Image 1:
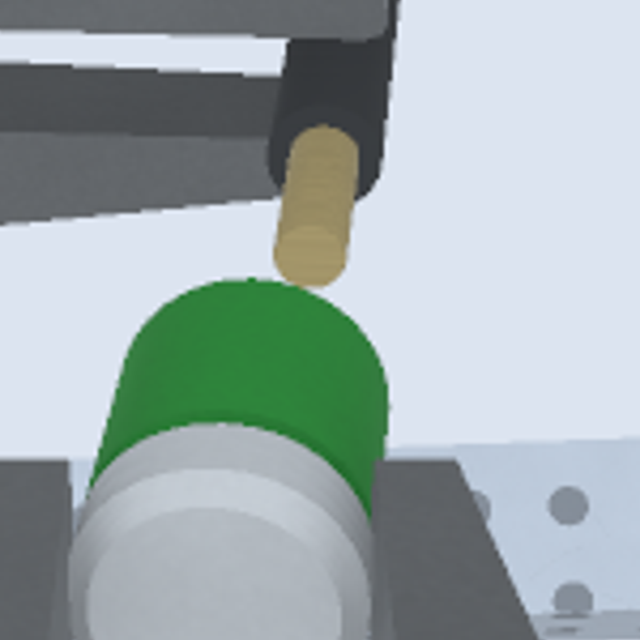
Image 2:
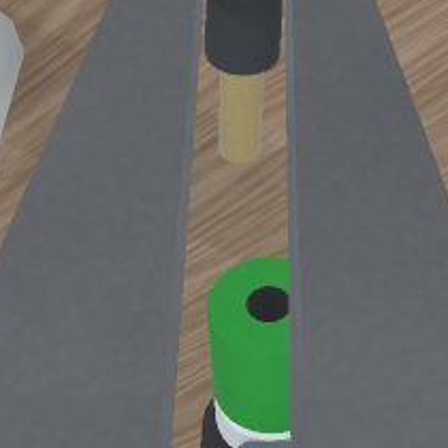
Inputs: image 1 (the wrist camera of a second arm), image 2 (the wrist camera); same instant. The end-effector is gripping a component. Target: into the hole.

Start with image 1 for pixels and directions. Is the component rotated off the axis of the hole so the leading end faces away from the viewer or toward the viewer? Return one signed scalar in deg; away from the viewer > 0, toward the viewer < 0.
4
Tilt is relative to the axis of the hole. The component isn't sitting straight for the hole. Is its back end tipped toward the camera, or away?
Toward
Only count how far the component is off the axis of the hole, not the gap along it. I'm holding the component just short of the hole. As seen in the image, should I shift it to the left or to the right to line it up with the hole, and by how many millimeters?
To the left, 2.0 mm
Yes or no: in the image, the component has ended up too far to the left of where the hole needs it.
No
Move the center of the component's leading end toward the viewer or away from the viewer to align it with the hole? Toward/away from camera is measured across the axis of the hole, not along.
toward
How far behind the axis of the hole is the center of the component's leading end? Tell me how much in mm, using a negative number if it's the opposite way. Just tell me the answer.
2.5
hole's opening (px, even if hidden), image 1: (253, 401)
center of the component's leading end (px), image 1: (309, 257)
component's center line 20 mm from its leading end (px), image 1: (328, 129)
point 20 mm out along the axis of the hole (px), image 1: (279, 260)
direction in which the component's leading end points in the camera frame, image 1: [-0.10, 0.61, -0.79]
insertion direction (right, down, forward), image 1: [-0.10, 0.56, -0.83]
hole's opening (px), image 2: (268, 303)
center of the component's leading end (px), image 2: (239, 149)
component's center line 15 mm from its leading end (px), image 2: (242, 53)
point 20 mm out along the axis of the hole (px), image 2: (263, 195)
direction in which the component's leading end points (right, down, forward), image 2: [-0.04, 0.83, 0.55]
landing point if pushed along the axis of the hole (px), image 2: (248, 294)
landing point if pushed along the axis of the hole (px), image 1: (279, 442)
